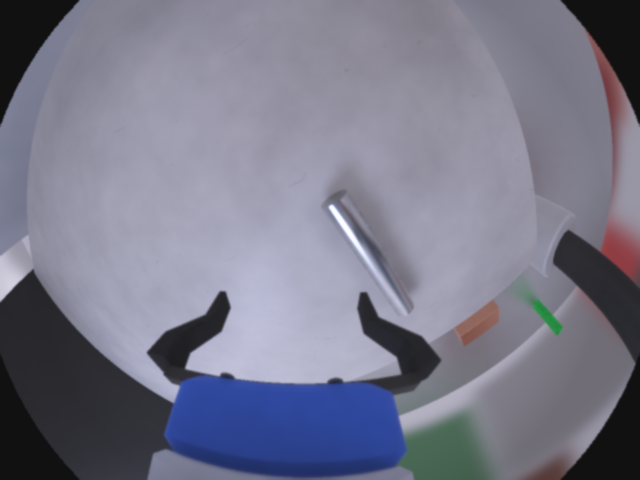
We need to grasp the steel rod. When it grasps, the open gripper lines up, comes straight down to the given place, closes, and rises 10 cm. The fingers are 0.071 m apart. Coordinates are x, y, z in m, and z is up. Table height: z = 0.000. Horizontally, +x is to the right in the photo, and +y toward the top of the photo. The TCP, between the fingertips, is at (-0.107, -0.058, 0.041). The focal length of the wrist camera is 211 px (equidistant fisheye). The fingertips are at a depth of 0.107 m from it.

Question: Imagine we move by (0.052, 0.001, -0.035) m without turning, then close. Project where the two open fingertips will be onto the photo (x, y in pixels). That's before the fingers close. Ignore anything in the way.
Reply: (320, 263) and (417, 261)

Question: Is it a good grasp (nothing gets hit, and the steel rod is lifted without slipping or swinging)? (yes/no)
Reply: yes

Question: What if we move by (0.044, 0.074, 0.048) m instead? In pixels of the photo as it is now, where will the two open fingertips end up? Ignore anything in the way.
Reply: (292, 160) and (547, 196)

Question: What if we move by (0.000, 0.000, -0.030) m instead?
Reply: (242, 269) and (349, 269)

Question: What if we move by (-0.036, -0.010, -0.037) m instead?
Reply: (204, 274) and (295, 276)

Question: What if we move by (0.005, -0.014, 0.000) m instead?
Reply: (242, 317) and (363, 317)

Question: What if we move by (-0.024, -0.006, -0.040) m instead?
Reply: (217, 268) and (312, 270)

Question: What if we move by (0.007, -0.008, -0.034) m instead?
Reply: (255, 276) and (358, 276)

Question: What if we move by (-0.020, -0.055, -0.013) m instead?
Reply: (228, 338) and (319, 342)

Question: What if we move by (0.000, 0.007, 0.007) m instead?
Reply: (221, 299) and (362, 300)
